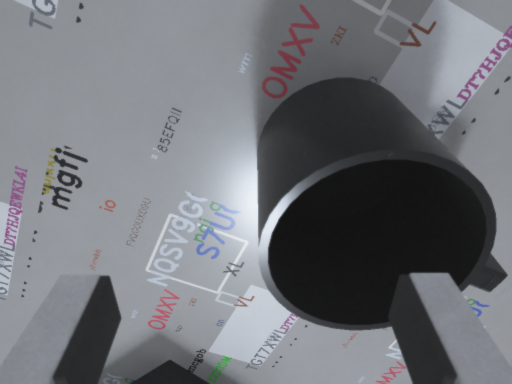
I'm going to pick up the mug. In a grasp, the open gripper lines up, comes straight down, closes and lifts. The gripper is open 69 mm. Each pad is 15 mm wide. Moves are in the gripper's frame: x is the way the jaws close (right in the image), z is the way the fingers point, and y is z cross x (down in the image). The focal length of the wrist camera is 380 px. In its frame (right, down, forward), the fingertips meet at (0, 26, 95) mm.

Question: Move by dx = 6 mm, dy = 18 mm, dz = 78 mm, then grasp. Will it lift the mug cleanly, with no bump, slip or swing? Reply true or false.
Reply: true

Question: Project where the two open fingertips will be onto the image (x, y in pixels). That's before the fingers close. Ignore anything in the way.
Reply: (190, 191) and (344, 191)

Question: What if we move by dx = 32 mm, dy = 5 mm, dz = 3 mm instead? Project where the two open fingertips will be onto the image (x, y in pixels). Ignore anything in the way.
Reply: (247, 301) and (509, 300)

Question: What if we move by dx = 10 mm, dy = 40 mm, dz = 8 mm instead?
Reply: (179, 365) and (393, 364)

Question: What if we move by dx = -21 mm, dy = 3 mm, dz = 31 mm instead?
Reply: (81, 230) and (295, 229)
